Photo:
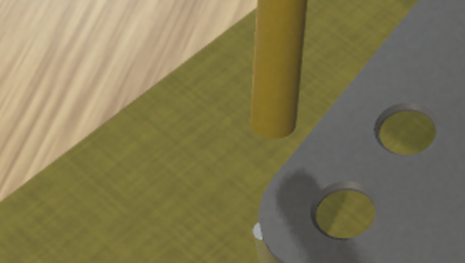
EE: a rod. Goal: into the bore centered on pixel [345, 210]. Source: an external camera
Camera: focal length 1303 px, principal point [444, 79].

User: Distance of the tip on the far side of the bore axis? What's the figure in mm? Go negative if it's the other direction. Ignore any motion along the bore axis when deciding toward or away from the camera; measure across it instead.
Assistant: 20.2
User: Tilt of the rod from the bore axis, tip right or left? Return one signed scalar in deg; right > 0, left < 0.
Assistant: -9
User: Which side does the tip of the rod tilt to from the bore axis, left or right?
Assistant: Left
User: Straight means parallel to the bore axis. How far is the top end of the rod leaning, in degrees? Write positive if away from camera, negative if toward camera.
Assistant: +6°
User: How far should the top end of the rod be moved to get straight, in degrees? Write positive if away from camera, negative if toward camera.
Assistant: -6°
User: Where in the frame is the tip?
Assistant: [273, 122]
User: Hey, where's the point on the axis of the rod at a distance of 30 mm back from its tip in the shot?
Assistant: [281, 18]
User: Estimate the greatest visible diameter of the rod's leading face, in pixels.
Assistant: 46 px
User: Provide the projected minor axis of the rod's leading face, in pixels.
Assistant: 32 px
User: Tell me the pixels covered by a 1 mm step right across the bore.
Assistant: 4.6
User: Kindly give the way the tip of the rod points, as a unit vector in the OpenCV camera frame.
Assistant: [-0.14, 0.73, 0.67]
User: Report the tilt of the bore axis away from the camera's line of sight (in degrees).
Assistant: 34 deg
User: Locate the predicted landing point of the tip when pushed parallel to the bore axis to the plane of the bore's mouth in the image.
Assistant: [277, 144]
